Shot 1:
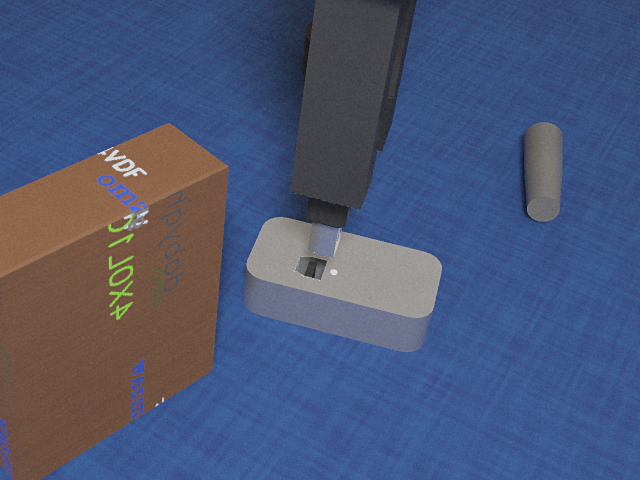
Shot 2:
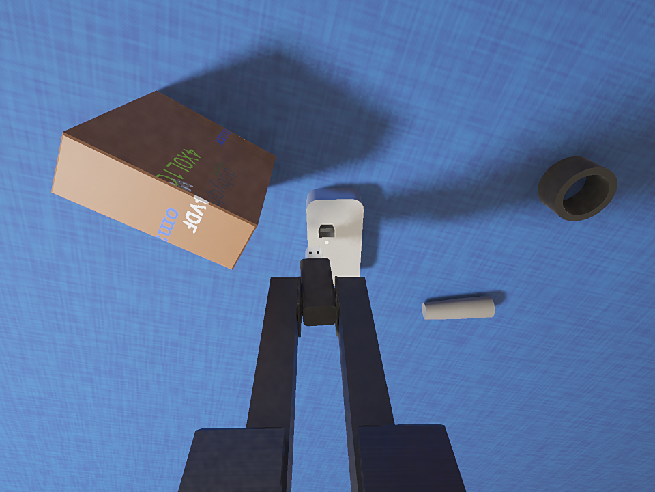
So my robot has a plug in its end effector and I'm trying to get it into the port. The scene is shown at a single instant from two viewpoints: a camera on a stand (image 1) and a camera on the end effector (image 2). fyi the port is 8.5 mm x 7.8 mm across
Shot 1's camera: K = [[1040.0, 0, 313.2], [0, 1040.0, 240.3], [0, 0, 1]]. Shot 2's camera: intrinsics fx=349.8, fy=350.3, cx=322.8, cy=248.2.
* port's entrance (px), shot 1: [310, 267]
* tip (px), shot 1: [323, 246]
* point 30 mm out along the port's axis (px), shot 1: [324, 184]
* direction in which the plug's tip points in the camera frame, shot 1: [-0.13, 0.78, 0.62]
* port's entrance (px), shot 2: [326, 231]
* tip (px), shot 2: [313, 252]
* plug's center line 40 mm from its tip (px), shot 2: [319, 309]
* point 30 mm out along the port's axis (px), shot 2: [328, 265]
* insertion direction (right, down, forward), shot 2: [-0.03, -0.54, 0.84]
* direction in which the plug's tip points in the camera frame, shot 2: [-0.08, -0.55, 0.83]
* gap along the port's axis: 14.5 mm
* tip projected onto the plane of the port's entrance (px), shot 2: [313, 236]
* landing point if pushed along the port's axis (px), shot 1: [316, 285]
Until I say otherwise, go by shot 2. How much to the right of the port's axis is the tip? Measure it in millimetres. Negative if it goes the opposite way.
-6.9
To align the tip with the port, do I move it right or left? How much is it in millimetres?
right, 6.9 mm
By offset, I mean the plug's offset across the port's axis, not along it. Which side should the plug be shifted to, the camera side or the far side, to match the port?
The camera side, 3.3 mm.
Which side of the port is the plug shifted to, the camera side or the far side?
The far side, 3.3 mm.
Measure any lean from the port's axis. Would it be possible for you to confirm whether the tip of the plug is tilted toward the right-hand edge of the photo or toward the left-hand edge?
It is tilted toward the left-hand edge.
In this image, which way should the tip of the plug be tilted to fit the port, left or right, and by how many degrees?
Right, 3 degrees
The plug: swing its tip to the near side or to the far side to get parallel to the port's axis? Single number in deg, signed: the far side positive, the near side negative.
0
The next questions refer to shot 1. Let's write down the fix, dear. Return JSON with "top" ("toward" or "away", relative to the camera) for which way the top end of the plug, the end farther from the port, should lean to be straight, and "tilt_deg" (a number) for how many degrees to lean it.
{"top": "toward", "tilt_deg": 3}
